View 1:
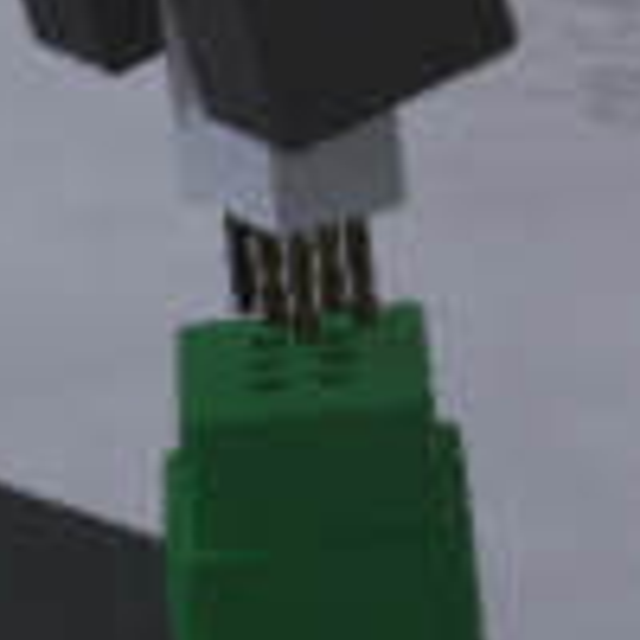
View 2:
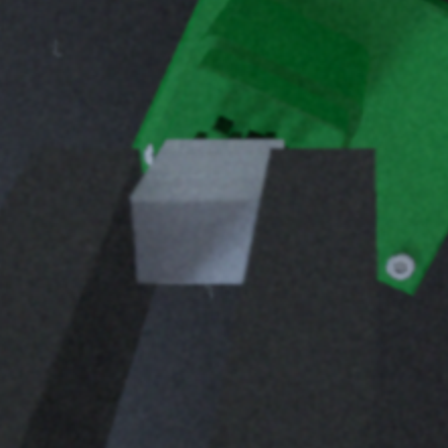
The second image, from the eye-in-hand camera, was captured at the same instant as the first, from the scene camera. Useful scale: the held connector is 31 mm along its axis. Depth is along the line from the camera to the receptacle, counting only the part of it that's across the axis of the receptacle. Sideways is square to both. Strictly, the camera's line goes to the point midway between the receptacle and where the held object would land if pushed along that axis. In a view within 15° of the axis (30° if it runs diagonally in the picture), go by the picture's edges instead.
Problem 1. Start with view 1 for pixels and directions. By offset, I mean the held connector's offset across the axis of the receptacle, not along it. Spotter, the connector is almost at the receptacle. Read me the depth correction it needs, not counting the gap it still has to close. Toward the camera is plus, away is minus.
+1 mm

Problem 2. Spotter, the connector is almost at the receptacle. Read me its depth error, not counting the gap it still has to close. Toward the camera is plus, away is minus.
-1 mm

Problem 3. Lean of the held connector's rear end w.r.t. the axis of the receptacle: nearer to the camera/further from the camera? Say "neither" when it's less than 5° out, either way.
neither

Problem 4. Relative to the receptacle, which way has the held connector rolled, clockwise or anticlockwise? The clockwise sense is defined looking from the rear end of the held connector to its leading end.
Anticlockwise
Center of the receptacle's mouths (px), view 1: (302, 359)
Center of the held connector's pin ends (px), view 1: (306, 318)
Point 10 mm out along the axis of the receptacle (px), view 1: (289, 236)
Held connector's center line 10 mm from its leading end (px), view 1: (293, 195)
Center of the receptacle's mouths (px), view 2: (247, 154)
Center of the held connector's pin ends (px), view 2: (237, 153)
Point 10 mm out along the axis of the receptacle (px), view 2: (237, 178)
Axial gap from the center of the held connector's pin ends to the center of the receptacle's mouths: 3 mm
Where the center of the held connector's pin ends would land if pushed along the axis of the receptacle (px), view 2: (240, 146)
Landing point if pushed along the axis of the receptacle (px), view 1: (309, 353)
